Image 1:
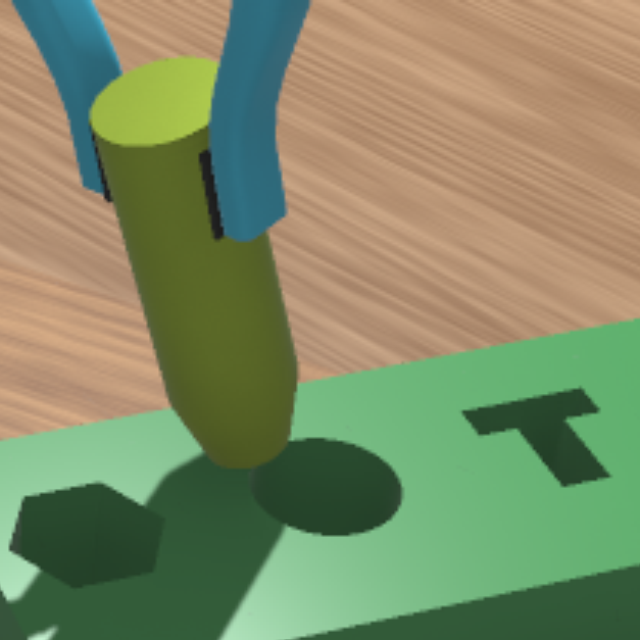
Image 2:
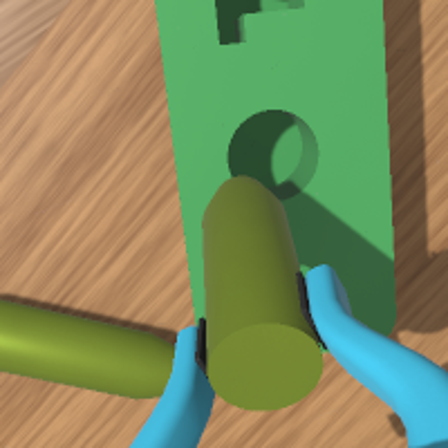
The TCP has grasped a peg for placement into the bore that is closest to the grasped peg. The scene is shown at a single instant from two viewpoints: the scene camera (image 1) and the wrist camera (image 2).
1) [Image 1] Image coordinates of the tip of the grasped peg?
[247, 439]
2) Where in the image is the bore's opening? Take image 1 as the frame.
[325, 486]
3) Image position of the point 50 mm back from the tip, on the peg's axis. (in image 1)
[200, 255]
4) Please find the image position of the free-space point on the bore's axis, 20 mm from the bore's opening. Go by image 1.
[339, 411]
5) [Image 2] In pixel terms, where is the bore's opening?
[273, 156]
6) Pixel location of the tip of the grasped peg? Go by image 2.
[241, 199]
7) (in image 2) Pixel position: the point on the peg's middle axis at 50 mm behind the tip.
[252, 281]
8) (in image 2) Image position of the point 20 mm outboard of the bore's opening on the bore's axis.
[283, 163]
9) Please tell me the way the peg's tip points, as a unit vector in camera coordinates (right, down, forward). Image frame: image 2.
[-0.05, -0.53, 0.85]
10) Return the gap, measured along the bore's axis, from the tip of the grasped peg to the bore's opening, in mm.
5.3 mm
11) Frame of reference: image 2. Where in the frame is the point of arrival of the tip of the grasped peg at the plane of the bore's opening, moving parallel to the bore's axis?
[239, 197]
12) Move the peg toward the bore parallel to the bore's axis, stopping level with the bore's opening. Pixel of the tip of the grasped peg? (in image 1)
[244, 458]
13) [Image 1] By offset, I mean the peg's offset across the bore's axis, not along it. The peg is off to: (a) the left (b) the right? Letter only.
a
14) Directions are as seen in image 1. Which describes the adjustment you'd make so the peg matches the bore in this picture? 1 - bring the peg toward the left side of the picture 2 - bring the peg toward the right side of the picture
2
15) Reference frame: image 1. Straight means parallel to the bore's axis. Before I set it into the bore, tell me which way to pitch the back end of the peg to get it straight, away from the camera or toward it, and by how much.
Away from the camera by 5°
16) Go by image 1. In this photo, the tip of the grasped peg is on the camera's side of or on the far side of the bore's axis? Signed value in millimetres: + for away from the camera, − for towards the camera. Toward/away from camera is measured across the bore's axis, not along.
5.3
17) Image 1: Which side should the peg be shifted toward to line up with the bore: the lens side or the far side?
the lens side
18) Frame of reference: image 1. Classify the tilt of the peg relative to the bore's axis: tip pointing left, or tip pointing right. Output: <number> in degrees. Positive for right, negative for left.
17
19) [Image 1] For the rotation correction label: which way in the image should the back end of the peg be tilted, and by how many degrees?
Right, 17°
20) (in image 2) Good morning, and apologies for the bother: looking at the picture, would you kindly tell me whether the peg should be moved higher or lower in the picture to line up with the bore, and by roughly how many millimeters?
Higher, by 14.3 mm
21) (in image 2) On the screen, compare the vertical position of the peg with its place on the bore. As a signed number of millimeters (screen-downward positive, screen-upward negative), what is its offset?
+14.3 mm
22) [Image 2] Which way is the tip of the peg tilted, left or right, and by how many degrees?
Right, 2 degrees
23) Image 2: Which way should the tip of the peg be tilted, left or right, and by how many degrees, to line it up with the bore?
Left, 2 degrees
